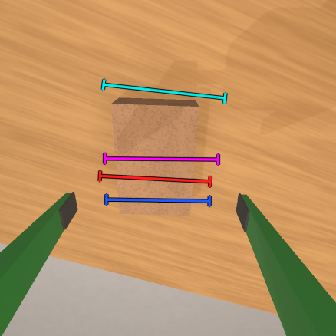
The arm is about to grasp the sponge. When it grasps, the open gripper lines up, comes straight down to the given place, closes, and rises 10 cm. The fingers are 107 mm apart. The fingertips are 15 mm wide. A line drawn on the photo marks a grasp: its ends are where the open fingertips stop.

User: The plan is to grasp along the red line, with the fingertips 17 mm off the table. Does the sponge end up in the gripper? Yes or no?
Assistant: Yes
